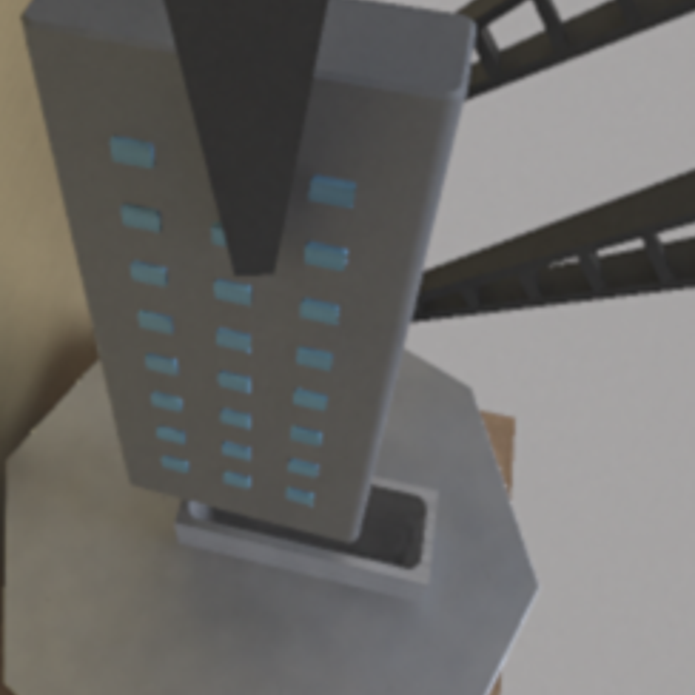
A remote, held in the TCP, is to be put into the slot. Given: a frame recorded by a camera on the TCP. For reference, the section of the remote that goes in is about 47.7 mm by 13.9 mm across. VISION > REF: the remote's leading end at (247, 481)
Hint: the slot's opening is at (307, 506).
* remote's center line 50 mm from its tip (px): (247, 352)
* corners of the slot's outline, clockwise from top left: (205, 446), (428, 497), (420, 572), (185, 516)
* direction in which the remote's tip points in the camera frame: [0.00, 0.67, 0.74]
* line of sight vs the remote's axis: 23 deg
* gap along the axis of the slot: 11 mm
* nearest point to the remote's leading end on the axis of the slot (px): (310, 487)
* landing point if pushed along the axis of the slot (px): (247, 501)
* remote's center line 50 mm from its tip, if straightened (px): (243, 367)
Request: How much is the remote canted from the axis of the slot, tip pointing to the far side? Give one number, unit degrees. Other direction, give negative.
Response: -3
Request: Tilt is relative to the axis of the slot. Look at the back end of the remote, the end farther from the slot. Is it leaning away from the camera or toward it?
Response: Away
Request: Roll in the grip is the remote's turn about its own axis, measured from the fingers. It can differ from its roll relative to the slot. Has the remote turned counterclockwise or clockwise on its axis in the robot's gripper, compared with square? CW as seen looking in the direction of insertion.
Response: clockwise
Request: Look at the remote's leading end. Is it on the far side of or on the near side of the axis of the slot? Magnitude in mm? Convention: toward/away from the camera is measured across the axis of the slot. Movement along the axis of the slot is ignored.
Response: 0 mm
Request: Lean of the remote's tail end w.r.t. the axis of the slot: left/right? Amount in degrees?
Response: 0 deg
